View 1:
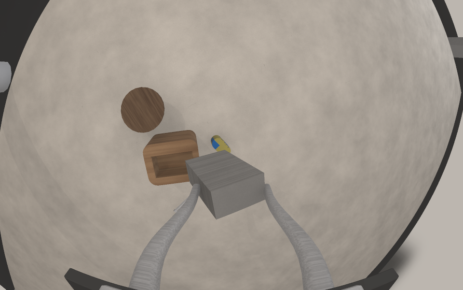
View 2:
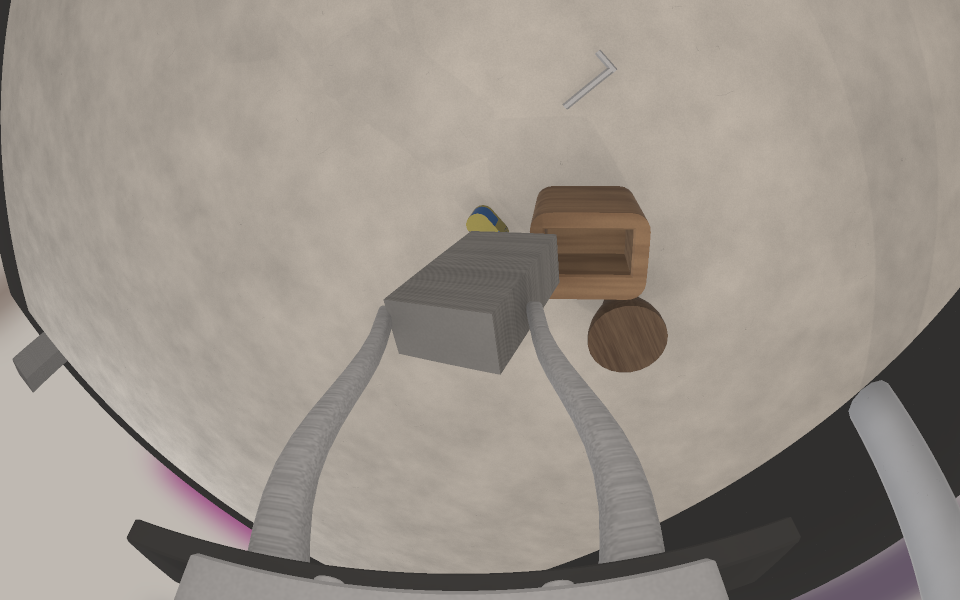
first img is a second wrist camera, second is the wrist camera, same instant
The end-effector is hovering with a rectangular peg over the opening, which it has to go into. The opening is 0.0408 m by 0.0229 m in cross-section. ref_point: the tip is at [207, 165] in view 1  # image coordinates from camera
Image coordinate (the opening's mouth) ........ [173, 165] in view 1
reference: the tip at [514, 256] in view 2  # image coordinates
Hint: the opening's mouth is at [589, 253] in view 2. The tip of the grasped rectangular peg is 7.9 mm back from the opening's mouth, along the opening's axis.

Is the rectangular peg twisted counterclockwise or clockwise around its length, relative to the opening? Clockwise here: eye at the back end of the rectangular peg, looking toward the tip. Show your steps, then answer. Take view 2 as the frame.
Across its tip, its midline runs from [474, 253] to [558, 259]
Matched to the opening, that would run from [474, 251] to [558, 260]
So it's rolled about 3° counterclockwise
=> counterclockwise
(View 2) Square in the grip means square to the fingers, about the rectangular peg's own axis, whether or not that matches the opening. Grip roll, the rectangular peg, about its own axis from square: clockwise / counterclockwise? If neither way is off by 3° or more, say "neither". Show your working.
Across its tip, its midline runs from [474, 253] to [558, 259]
Square in the fingers, that would run from [474, 248] to [558, 264]
So it's rolled about 7° counterclockwise
=> counterclockwise
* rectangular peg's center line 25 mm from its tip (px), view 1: [217, 175]
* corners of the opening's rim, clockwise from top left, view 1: [151, 157], [191, 152], [194, 173], [155, 178]
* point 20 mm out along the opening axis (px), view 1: [171, 173]
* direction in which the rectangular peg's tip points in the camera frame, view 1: [-0.45, -0.23, 0.86]
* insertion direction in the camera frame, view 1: [-0.21, -0.26, 0.94]
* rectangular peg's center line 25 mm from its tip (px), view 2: [491, 280]
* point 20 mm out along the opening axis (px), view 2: [591, 272]
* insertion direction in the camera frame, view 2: [0.19, -0.50, 0.84]
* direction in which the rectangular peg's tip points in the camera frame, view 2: [0.44, -0.48, 0.76]
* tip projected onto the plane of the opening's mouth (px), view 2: [516, 249]
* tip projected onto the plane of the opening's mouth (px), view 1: [206, 163]
